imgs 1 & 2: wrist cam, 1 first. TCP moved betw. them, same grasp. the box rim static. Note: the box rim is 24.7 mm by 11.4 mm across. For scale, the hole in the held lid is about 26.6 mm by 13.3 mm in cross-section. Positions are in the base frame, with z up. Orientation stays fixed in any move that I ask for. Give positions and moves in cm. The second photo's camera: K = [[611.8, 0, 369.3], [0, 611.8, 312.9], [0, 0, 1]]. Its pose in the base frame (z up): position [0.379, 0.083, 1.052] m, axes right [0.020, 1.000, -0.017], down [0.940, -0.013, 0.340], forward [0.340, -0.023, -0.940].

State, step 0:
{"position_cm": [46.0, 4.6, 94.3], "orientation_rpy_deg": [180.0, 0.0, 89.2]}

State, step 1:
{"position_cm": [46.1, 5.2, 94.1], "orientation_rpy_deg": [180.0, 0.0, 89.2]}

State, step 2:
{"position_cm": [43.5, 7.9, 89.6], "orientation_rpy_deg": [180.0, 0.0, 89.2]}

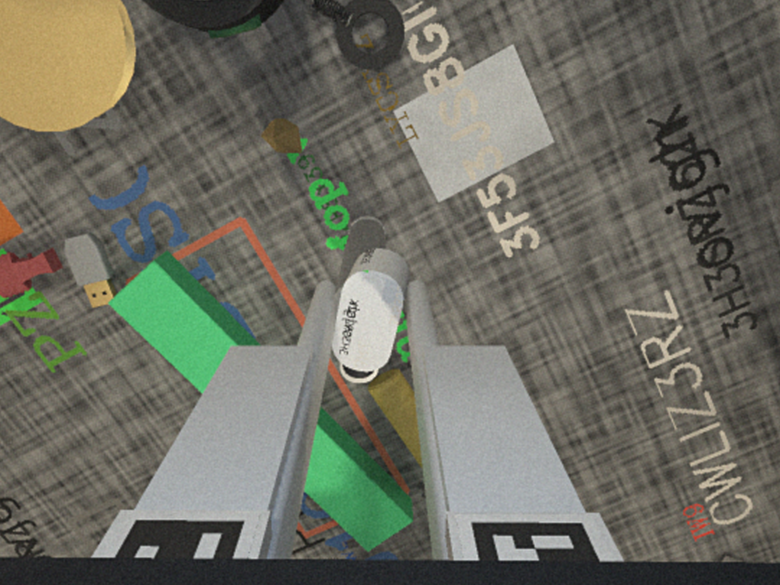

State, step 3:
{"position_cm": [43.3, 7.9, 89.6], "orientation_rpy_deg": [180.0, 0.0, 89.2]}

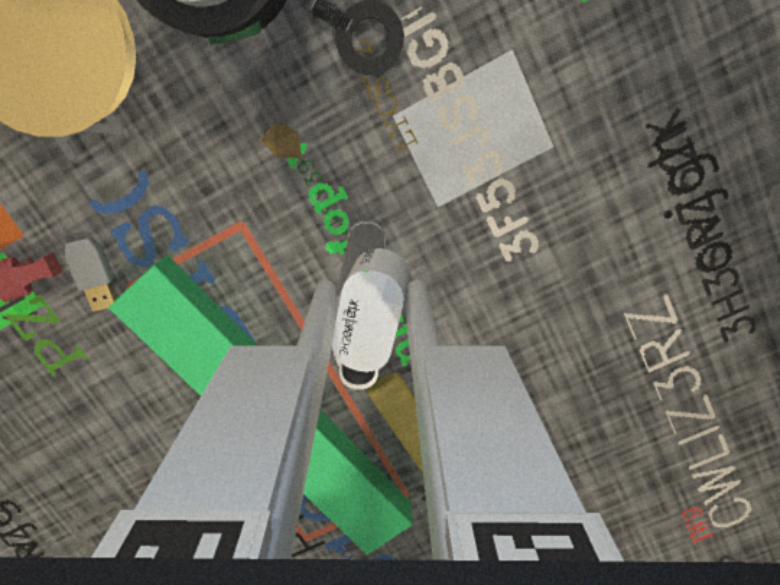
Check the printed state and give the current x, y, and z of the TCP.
[43.3, 7.9, 89.6]

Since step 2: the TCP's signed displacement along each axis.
[-0.2, 0.0, 0.0]
